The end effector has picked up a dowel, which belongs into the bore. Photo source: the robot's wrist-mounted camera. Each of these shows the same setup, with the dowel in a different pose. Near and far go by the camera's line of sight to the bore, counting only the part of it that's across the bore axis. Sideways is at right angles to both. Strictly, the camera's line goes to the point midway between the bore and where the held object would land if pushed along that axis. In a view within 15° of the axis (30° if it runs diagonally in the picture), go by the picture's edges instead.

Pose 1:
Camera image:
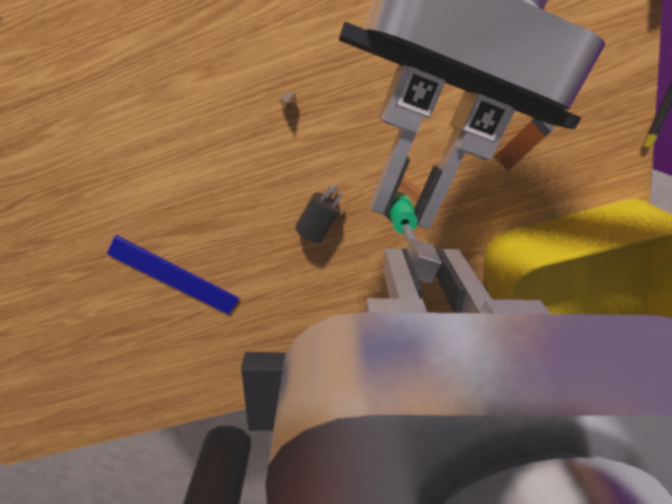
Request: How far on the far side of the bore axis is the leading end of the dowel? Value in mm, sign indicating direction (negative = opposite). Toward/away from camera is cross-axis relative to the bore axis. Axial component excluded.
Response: 1.0

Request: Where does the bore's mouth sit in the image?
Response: [405, 222]

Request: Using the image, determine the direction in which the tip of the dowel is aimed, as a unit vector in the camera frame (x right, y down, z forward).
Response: [-0.01, -0.45, 0.89]

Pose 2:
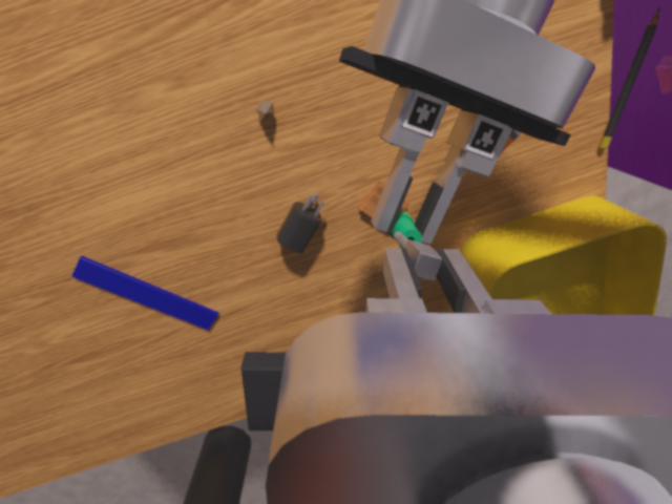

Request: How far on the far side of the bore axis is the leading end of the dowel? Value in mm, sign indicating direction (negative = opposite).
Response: -7.6

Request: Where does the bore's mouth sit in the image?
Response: [410, 240]

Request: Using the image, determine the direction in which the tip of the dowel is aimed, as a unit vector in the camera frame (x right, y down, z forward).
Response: [-0.13, -0.34, 0.93]

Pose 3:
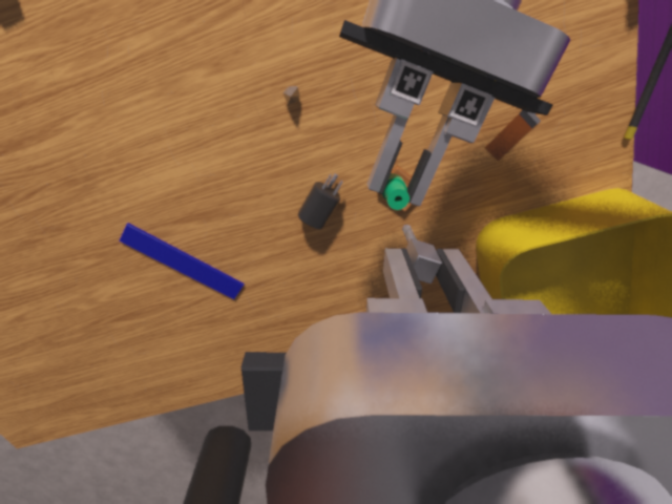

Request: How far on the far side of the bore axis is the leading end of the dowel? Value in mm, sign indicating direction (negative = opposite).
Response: 3.0

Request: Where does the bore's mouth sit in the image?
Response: [398, 199]

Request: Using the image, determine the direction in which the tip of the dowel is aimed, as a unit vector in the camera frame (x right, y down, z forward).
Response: [-0.01, -0.45, 0.89]

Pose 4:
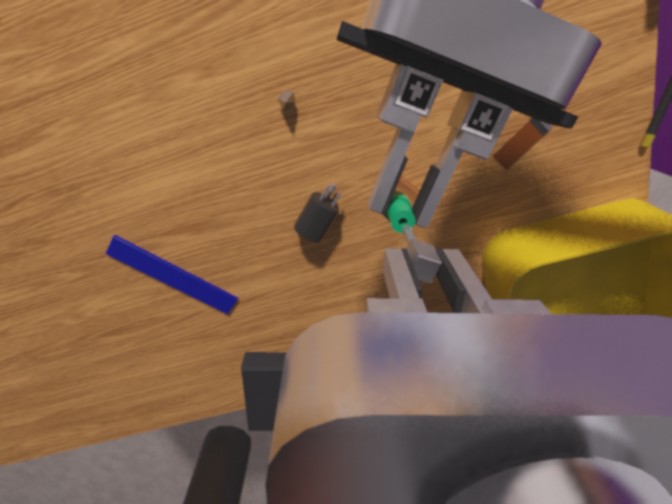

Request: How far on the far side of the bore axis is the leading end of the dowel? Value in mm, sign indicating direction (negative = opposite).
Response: 1.6

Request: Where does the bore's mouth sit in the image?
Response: [403, 221]

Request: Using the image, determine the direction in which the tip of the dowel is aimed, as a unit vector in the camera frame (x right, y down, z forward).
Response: [-0.01, -0.45, 0.89]

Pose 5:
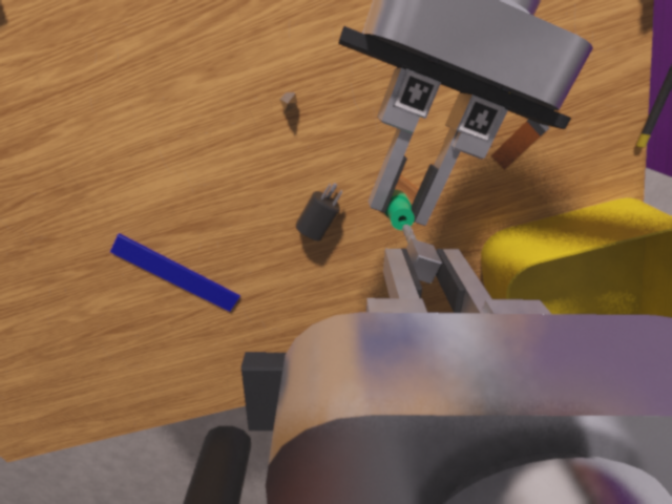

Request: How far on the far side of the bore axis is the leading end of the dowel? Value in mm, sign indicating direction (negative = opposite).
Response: 0.0

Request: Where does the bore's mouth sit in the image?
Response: [402, 219]

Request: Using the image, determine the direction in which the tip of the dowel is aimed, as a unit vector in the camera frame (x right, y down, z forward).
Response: [-0.01, -0.45, 0.89]
